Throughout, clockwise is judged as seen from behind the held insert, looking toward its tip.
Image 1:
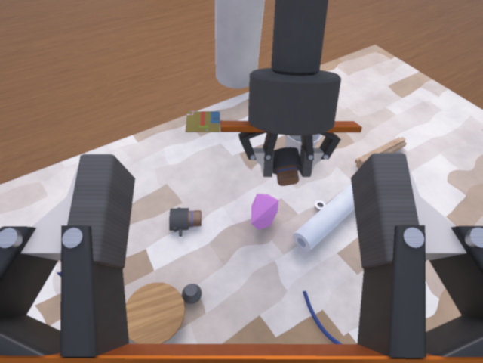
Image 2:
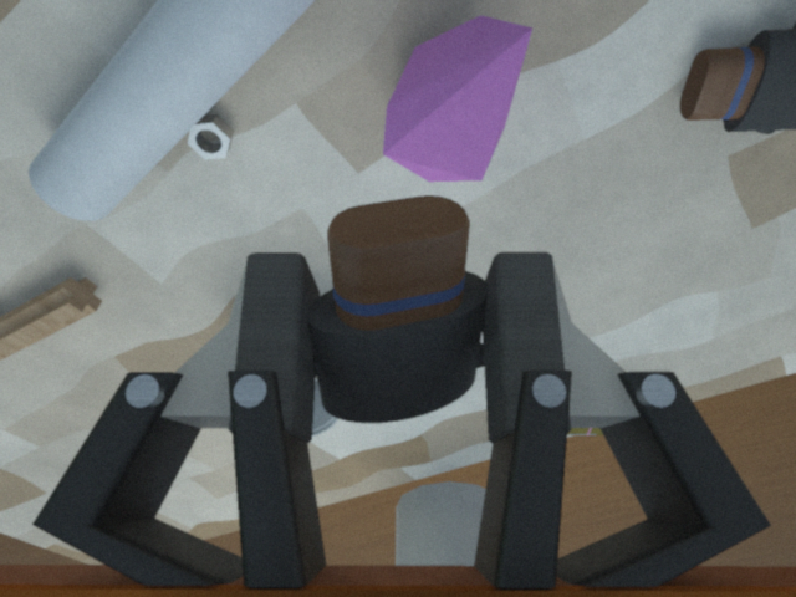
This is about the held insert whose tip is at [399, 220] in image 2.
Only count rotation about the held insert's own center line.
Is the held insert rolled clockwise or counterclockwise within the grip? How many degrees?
16° clockwise

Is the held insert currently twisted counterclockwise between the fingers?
No
